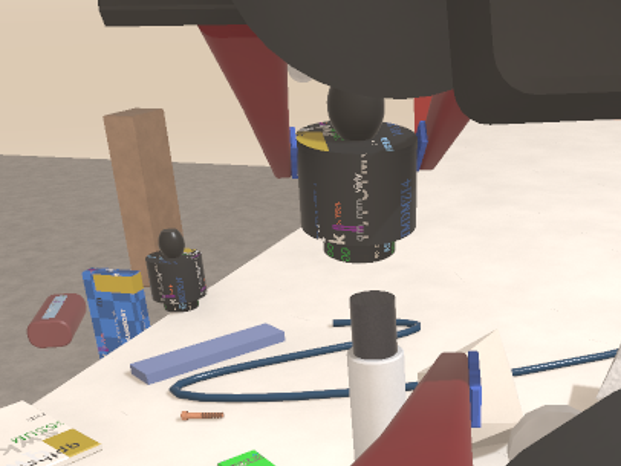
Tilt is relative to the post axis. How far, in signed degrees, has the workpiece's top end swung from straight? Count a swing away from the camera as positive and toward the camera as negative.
-7°
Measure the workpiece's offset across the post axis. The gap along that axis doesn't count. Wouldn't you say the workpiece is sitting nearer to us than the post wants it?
No
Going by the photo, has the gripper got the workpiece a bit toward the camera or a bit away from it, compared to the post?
A bit away from the camera, 6.8 mm.
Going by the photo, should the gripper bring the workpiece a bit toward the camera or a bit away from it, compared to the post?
A bit toward the camera, 6.8 mm.
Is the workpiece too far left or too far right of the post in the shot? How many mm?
Left, 2.9 mm
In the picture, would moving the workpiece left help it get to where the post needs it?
No
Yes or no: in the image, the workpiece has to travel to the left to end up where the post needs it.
No
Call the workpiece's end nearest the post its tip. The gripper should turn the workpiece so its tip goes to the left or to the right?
So the tip goes to the right.
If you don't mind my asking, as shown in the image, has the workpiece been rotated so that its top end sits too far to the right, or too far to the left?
Its top end sits 2° too far to the right.
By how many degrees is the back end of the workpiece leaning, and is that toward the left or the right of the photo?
2°, toward the right.
